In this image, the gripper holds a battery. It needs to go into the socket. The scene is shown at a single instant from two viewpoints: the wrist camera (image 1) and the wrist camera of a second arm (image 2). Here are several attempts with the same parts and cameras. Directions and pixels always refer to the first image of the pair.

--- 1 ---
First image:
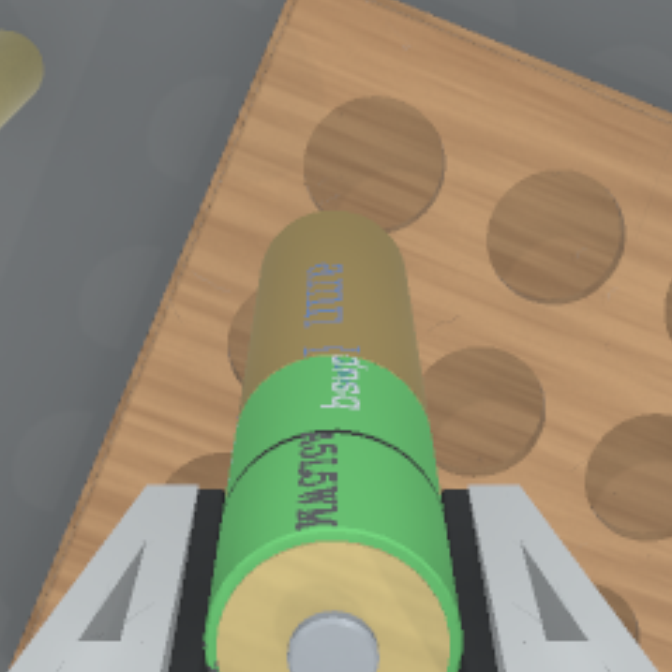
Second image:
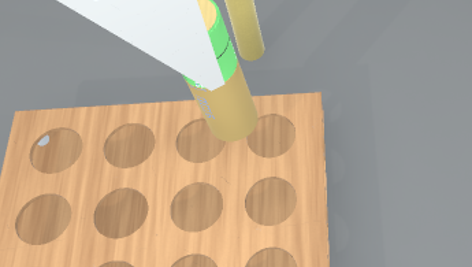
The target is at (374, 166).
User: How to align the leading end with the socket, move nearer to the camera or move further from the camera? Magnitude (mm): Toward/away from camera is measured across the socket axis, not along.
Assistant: 9.5 mm nearer

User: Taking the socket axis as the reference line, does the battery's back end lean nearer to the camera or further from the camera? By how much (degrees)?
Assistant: 1 degree further

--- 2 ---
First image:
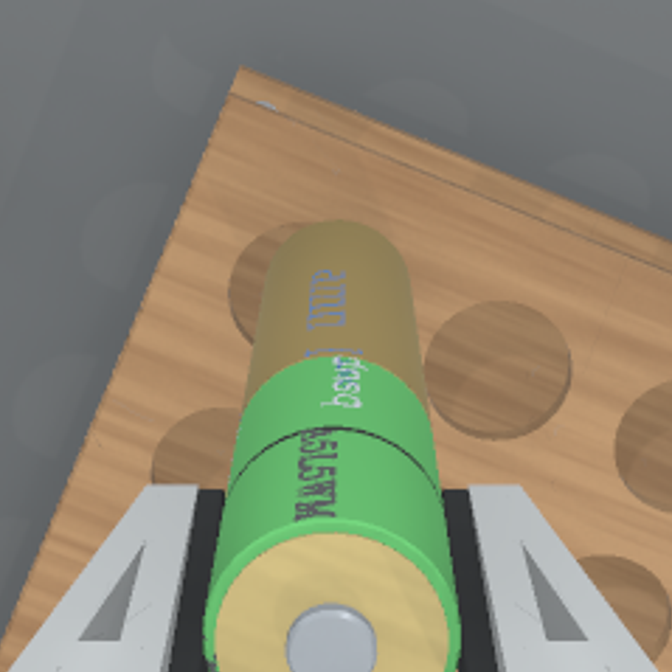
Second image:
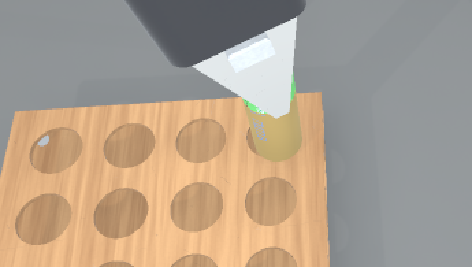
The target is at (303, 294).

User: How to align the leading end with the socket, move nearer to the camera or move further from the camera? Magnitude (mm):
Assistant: 1.7 mm further

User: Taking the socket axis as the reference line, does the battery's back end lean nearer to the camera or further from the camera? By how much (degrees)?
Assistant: 1 degree nearer

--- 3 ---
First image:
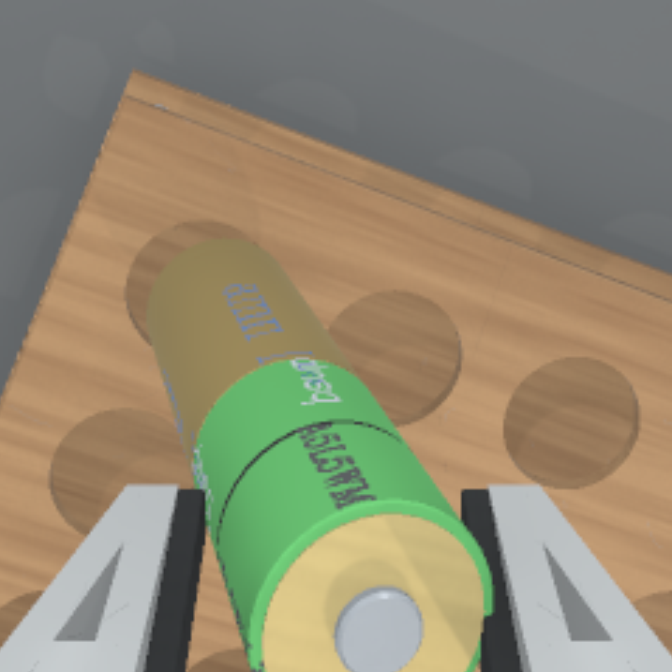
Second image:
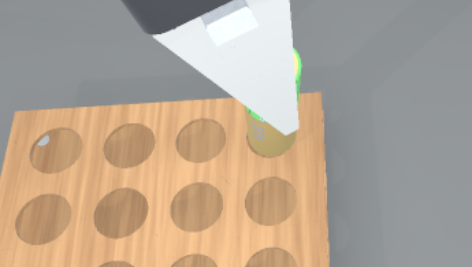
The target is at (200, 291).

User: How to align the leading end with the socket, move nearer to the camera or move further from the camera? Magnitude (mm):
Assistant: 0.2 mm further

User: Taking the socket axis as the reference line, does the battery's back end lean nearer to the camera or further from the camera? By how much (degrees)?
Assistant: 3 degrees nearer
